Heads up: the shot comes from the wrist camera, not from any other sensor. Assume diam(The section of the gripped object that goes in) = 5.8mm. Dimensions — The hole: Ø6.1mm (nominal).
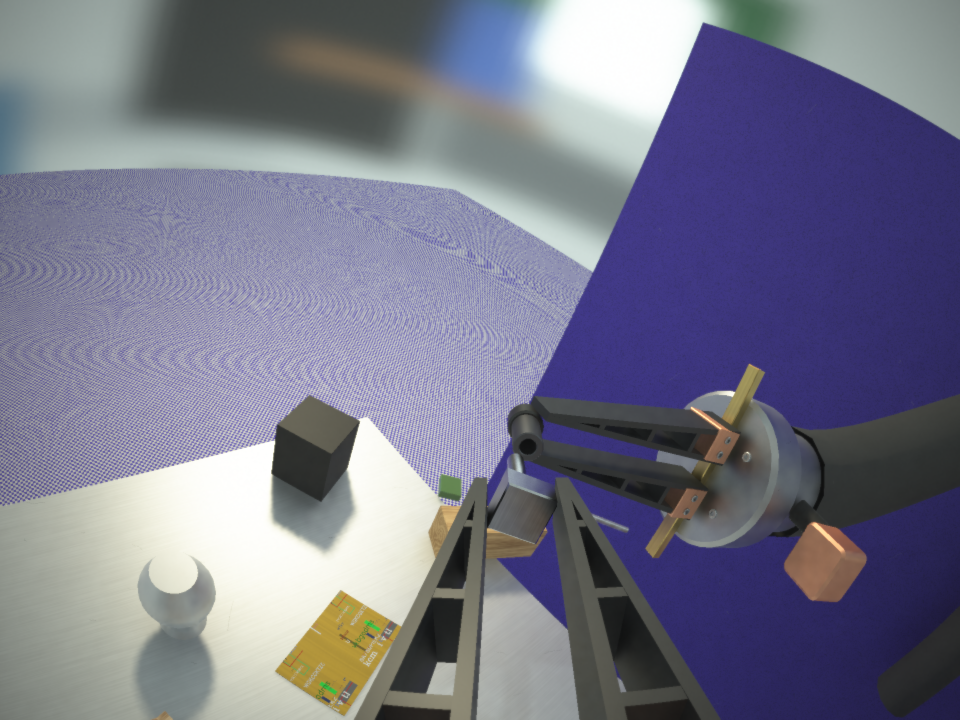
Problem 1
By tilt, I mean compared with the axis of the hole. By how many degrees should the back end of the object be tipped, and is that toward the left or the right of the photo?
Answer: 2°, toward the left.

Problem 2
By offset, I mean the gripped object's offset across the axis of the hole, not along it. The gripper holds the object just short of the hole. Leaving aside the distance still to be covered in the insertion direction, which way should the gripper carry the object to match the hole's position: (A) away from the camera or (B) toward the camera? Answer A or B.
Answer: B

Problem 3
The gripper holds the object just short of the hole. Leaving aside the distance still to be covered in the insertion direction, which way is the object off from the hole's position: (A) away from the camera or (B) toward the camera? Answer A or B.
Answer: A

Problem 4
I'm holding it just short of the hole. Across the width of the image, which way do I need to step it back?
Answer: To the right.
